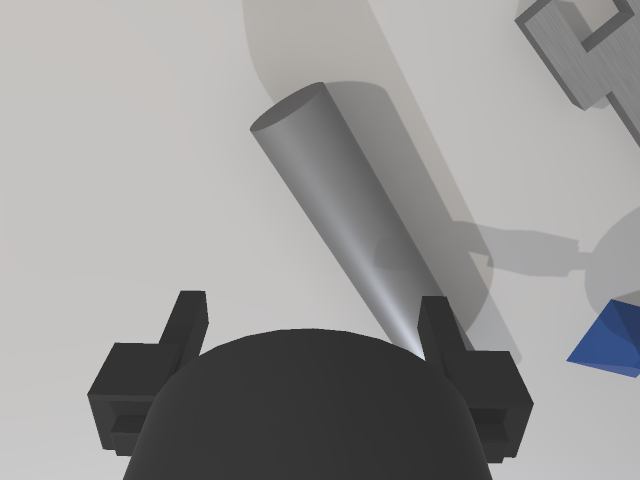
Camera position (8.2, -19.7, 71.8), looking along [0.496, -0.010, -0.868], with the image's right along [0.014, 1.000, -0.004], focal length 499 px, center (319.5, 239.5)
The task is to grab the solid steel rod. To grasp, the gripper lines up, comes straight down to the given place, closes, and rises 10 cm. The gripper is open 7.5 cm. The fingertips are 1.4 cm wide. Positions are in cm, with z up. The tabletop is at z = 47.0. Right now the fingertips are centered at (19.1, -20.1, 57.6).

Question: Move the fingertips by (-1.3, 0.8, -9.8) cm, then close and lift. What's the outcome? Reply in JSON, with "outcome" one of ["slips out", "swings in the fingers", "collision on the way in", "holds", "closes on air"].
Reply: {"outcome": "swings in the fingers"}

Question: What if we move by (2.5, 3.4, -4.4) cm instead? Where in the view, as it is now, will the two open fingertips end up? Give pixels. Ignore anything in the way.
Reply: (307, 290) and (471, 294)

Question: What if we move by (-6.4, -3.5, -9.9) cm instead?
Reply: (156, 64) and (318, 69)

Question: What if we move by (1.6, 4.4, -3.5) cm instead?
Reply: (331, 285) and (505, 289)

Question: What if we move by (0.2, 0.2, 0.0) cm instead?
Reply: (213, 310) and (423, 315)

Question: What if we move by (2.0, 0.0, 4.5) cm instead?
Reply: (186, 452) and (438, 457)

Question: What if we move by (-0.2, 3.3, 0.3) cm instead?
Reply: (299, 305) and (515, 310)

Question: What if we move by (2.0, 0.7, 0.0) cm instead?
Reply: (234, 347) and (434, 351)

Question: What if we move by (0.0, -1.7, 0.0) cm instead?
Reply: (160, 306) and (371, 310)
